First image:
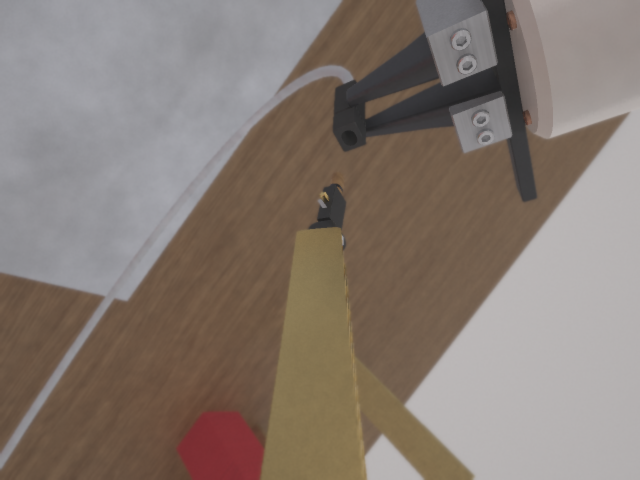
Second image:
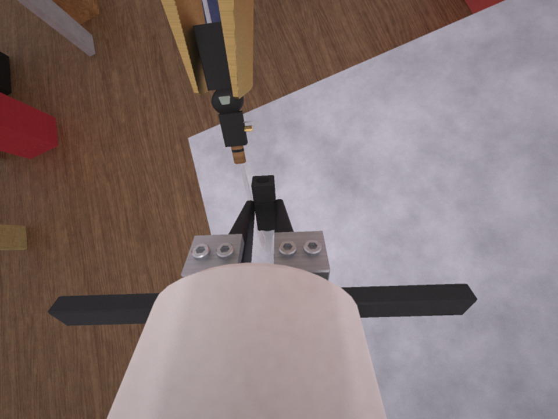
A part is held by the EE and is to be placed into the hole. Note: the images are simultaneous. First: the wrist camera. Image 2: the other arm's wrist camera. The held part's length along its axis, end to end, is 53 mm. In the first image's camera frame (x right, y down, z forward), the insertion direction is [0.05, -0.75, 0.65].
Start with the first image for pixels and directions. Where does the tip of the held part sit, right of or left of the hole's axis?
left

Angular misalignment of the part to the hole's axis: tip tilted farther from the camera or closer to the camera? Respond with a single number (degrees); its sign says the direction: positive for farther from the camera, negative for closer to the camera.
-7

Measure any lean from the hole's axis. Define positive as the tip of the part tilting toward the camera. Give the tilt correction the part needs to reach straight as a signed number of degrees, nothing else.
-7

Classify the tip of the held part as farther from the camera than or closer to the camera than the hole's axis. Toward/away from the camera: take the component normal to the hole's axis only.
farther

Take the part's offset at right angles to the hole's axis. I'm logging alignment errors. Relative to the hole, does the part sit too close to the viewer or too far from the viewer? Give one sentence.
It sits too far from the viewer.

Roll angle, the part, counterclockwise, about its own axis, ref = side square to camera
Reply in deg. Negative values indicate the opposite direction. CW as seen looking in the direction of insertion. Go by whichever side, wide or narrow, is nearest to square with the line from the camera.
31

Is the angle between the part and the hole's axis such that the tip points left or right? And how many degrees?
right, 7°

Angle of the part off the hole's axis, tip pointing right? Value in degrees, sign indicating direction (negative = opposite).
7

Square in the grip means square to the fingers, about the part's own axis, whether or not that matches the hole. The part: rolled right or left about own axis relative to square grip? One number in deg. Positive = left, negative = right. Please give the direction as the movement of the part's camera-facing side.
17
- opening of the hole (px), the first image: [349, 138]
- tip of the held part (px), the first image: [338, 177]
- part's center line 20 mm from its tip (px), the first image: [330, 220]
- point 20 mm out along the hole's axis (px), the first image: [348, 176]
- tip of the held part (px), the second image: [240, 162]
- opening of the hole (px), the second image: [262, 180]
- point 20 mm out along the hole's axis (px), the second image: [258, 138]
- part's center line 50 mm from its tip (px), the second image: [215, 34]
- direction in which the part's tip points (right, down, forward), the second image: [0.11, 0.85, 0.51]
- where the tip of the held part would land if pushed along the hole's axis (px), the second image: [241, 171]
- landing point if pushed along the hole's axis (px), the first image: [339, 168]
